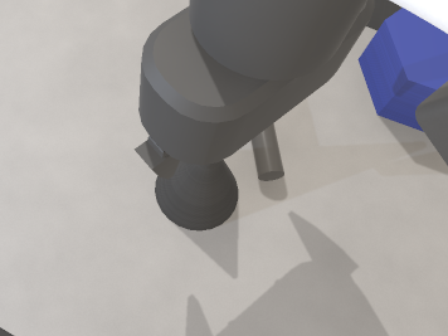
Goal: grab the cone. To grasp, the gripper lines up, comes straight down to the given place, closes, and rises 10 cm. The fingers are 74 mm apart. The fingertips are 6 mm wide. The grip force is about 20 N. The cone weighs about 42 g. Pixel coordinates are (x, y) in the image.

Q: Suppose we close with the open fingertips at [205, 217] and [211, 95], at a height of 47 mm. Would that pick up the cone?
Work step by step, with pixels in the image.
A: Way in: clear.
The fingers overlap it by 14 mm from their tips.
Width at the pads: 14 mm
Once gripped, the pads press on it about 20° from head-on.
Weight: about 42 g
Center of mass: [200, 180], 1 mm horizontally from the middle of where it's gripped
The pads can hold that.
Answer: Yes
